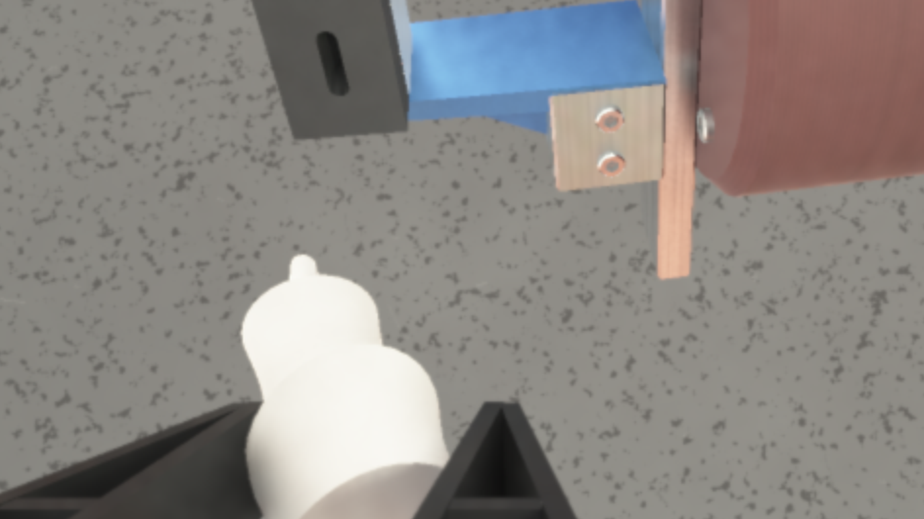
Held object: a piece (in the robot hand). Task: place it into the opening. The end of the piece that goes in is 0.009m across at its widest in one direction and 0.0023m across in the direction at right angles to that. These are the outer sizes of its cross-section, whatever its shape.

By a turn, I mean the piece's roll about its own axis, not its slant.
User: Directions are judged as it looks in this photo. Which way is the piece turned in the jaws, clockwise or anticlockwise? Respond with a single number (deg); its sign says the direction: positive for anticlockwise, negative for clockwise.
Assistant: -18
